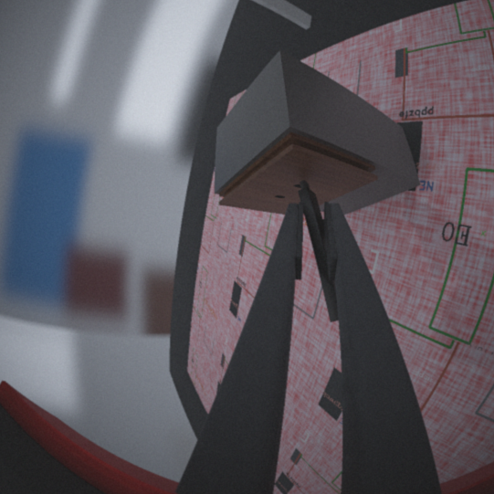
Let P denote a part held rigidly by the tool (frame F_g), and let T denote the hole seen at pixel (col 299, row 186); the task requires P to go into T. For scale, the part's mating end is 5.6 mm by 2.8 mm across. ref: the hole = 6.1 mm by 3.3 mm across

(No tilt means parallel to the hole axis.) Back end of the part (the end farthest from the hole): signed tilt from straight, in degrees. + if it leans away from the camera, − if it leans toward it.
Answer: -8°
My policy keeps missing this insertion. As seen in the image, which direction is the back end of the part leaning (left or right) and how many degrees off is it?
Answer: Right, 8 degrees
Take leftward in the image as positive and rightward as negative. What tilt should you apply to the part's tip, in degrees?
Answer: -8°
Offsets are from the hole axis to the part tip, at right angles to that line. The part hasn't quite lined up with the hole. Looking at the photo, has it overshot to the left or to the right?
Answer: It has overshot to the right.
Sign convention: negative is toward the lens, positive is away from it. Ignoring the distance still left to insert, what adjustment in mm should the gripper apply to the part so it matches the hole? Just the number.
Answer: 6.4
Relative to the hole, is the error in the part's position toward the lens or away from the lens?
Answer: Toward the lens
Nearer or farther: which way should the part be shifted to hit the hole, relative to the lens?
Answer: Farther
